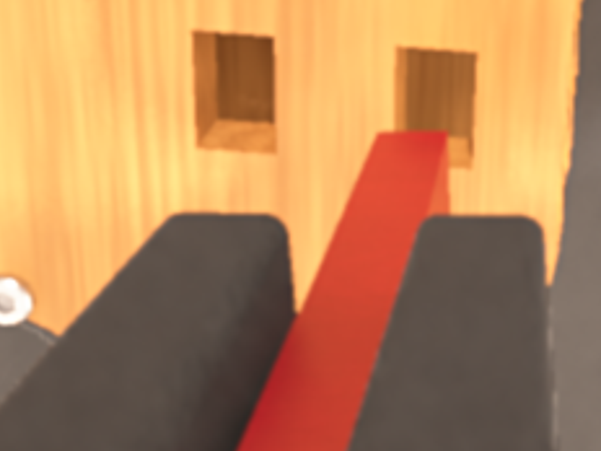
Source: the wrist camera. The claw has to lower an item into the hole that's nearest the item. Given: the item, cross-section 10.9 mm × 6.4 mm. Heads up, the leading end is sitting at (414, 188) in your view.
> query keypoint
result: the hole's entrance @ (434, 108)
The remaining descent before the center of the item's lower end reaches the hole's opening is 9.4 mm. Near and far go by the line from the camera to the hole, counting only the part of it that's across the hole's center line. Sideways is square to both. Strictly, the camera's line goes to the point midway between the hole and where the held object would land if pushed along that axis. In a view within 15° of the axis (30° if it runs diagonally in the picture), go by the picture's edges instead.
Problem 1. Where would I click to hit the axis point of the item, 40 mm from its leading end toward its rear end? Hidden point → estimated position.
(363, 368)
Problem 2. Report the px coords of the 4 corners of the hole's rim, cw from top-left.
(394, 45), (477, 51), (472, 169), (392, 163)
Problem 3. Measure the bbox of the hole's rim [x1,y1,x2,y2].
[392, 45, 477, 169]
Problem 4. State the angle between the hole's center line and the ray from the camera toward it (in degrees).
23 deg
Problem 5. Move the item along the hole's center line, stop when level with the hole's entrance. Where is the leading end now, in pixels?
(429, 148)
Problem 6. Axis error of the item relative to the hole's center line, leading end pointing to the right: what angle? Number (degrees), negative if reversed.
-1
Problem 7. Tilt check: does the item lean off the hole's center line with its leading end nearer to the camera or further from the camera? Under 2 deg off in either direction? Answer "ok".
further
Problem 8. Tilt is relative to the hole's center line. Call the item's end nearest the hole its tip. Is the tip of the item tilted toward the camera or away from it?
away
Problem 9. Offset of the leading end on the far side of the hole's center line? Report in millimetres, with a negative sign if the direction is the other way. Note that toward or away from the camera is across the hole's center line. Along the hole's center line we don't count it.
+4.2
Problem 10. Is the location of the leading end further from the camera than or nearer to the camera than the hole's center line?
further
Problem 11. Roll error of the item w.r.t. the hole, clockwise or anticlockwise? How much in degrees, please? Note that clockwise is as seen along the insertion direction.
anticlockwise, 4 deg
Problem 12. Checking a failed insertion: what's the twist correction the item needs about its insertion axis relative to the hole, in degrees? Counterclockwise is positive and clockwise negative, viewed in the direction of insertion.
-4°
